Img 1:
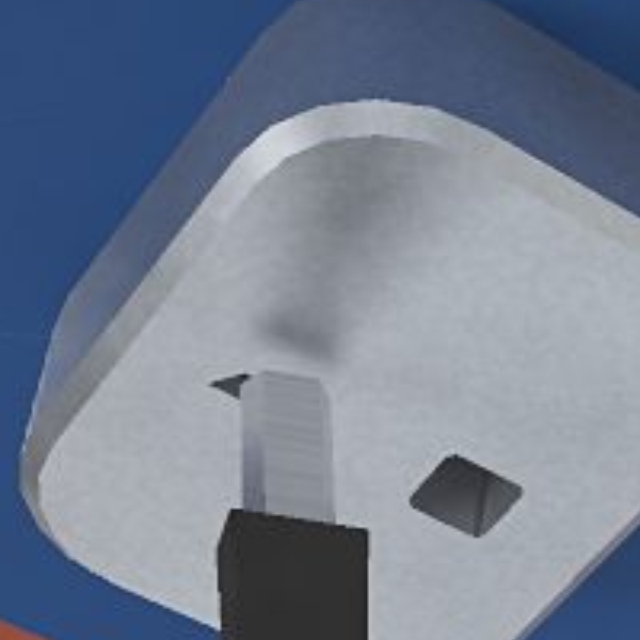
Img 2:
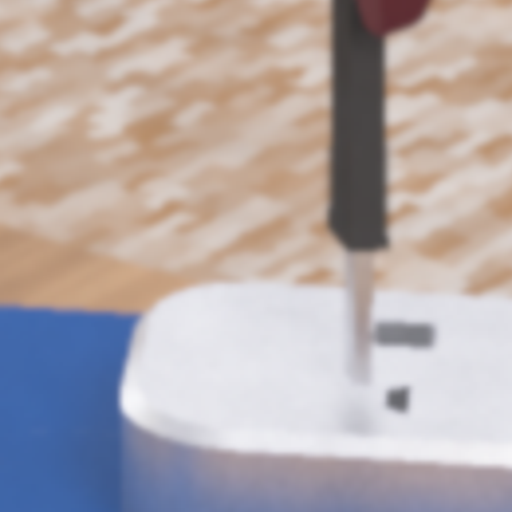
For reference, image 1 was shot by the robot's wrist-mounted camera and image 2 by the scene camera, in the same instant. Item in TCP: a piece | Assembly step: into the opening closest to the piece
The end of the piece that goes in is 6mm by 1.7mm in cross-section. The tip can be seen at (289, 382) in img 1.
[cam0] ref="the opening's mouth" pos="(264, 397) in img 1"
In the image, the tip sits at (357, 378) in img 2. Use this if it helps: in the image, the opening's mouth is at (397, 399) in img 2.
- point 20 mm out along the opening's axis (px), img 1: (226, 613)
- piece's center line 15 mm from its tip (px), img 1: (293, 552)
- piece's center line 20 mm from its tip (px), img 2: (358, 178)
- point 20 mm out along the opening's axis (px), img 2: (401, 209)
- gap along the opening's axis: 2.0 mm
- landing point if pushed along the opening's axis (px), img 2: (357, 397)
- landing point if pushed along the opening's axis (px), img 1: (292, 361)
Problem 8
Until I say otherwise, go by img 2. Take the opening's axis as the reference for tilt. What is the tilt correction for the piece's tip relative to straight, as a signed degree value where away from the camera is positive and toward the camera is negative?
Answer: +8°
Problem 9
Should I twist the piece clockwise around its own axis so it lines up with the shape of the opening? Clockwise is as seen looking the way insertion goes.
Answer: yes
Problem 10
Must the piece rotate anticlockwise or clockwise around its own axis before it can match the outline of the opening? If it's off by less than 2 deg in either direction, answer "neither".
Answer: clockwise
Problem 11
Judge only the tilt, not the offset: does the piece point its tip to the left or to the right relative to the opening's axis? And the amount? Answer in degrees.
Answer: 1 deg right
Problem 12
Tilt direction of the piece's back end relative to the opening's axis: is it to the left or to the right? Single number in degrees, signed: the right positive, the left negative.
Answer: -1
